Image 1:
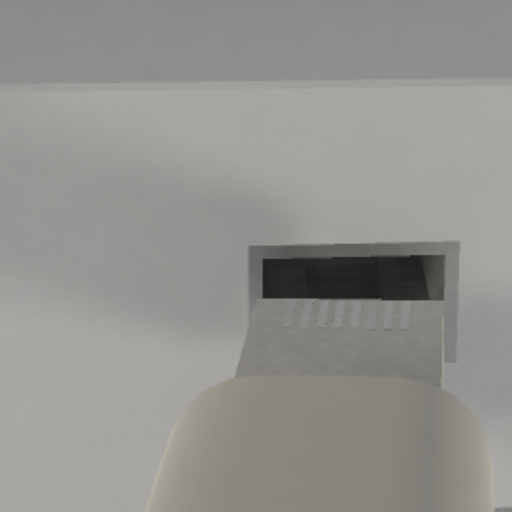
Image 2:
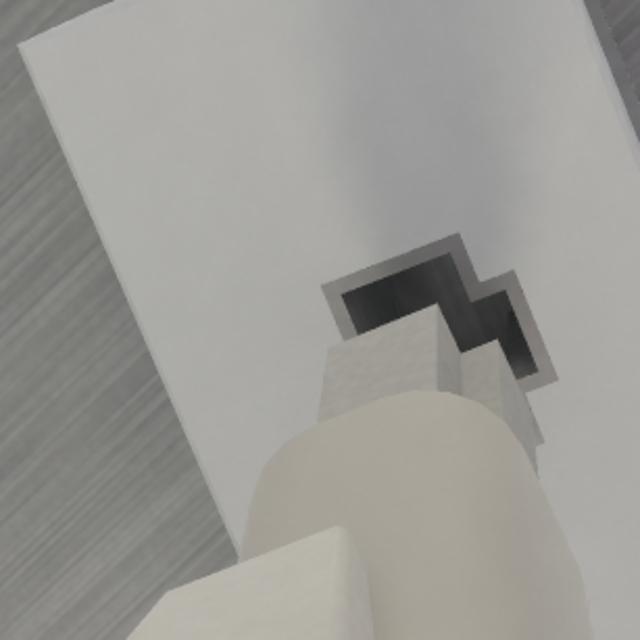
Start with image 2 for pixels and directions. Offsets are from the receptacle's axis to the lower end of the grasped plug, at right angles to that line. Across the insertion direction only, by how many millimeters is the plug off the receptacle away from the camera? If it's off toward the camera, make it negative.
+1 mm

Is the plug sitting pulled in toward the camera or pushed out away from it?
Pushed out away from the camera, 1 mm.

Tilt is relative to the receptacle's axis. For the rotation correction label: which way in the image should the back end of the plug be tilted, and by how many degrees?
Left, 4°

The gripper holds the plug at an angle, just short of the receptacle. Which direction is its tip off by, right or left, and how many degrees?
Left, 4 degrees

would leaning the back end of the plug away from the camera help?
no
